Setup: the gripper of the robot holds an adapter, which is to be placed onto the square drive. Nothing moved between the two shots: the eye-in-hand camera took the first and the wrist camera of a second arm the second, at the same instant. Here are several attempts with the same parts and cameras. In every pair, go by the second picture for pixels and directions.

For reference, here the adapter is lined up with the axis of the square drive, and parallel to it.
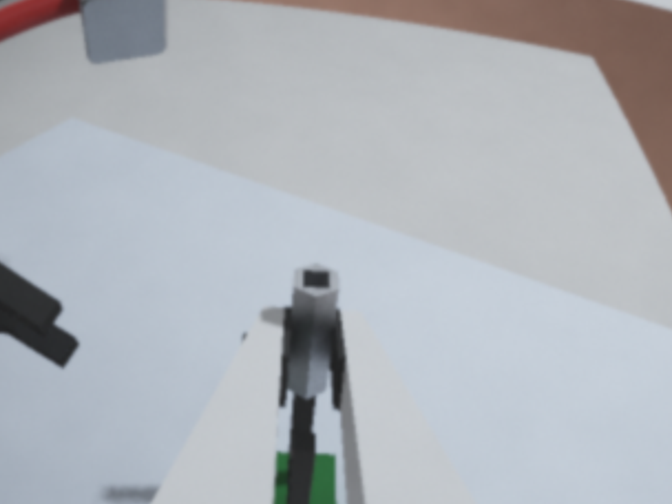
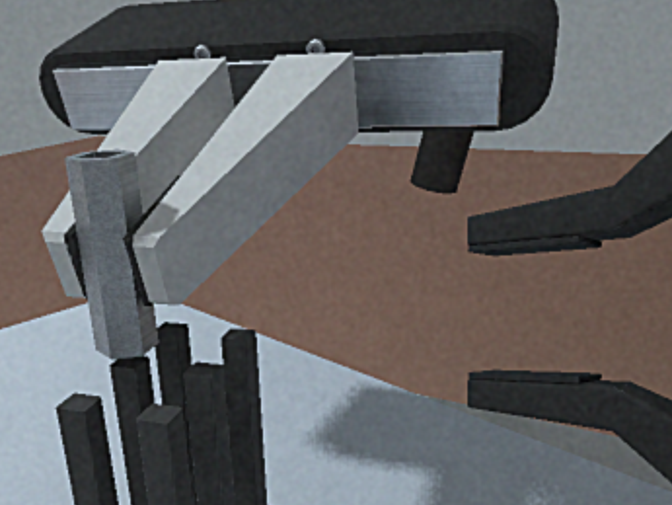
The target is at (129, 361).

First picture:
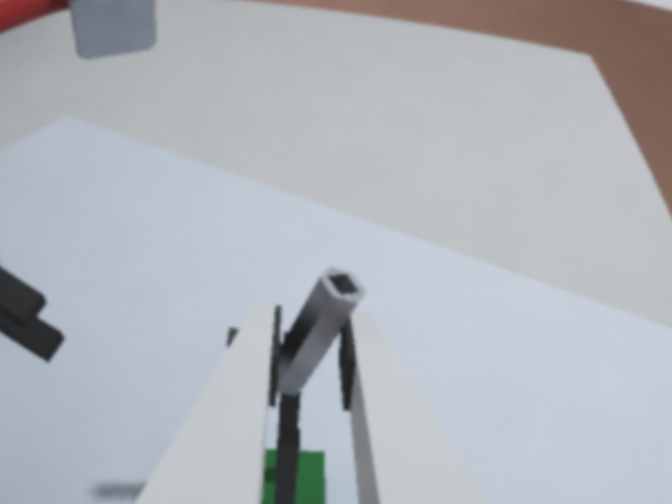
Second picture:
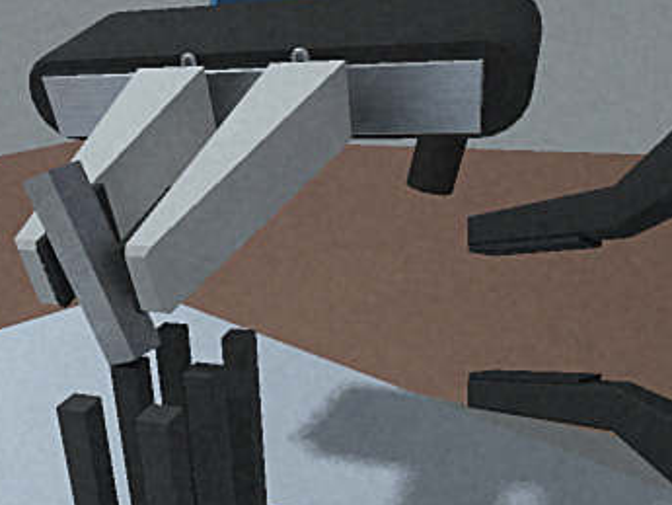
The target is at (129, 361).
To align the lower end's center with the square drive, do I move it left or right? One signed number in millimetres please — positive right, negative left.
-1.5

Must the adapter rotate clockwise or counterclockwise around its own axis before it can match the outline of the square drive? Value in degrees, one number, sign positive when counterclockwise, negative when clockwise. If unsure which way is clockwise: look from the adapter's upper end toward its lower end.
-32

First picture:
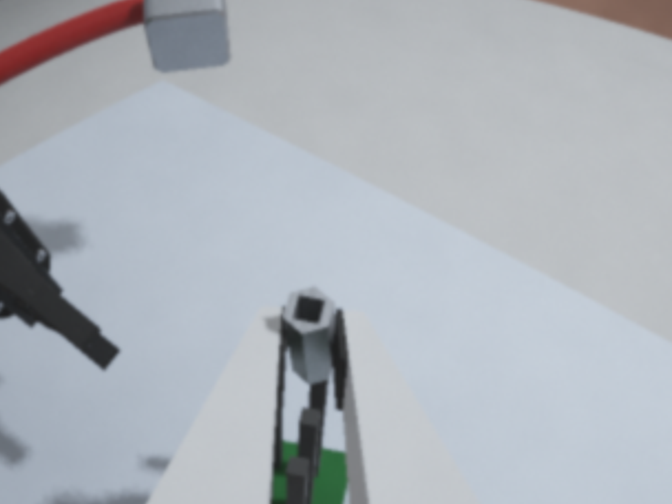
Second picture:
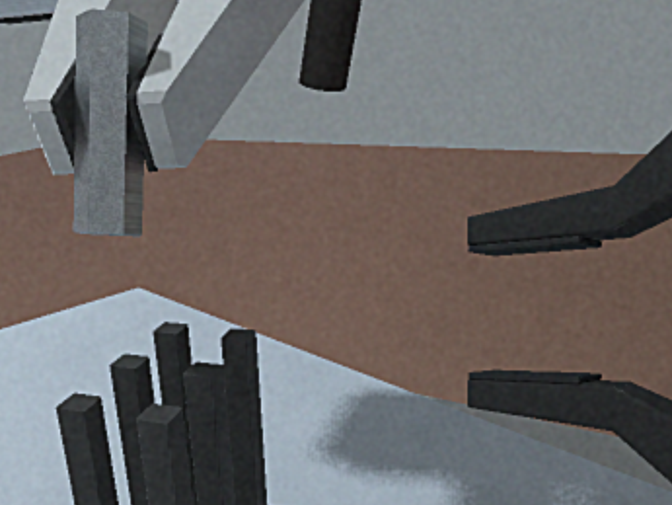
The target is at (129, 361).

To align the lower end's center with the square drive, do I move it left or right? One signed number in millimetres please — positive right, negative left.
0.7

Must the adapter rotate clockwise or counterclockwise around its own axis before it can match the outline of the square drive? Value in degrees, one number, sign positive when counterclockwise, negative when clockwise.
2

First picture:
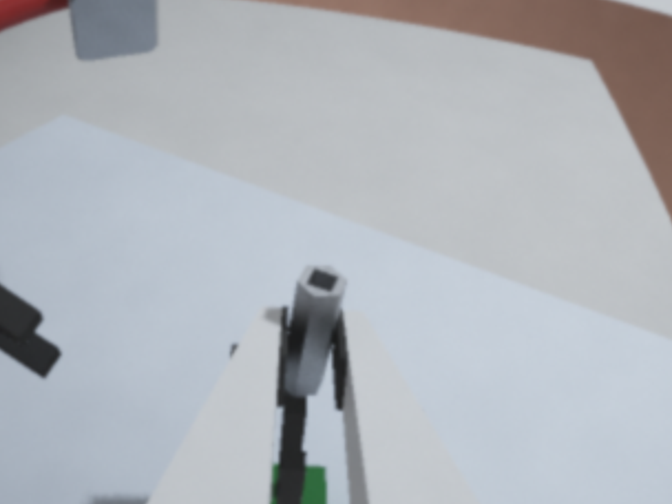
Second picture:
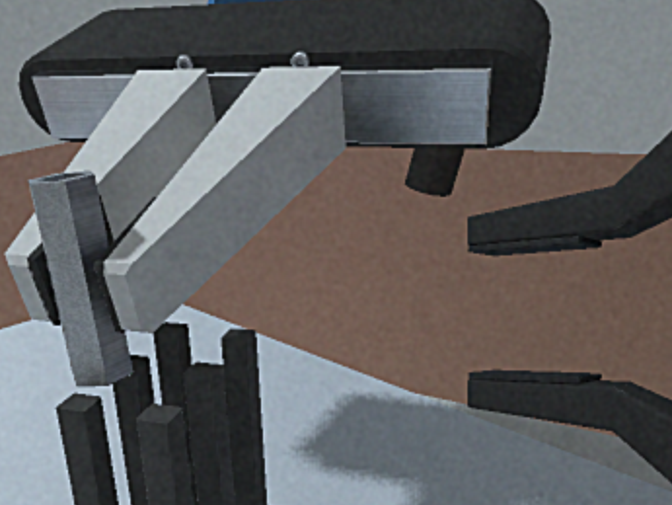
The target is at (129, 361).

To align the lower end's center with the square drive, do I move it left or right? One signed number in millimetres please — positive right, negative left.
5.7

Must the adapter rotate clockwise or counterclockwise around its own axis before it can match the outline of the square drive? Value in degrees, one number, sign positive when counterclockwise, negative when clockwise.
19
